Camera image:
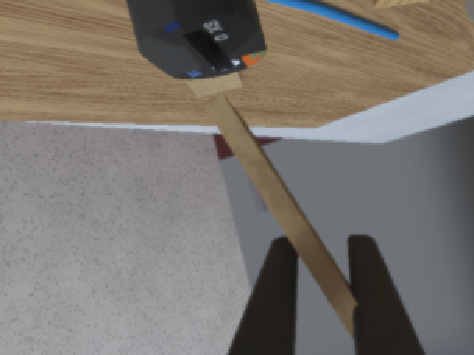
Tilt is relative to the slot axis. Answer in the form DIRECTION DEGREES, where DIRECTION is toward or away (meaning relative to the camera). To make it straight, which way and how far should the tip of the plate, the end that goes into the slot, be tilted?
toward 4
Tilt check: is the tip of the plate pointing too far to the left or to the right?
left
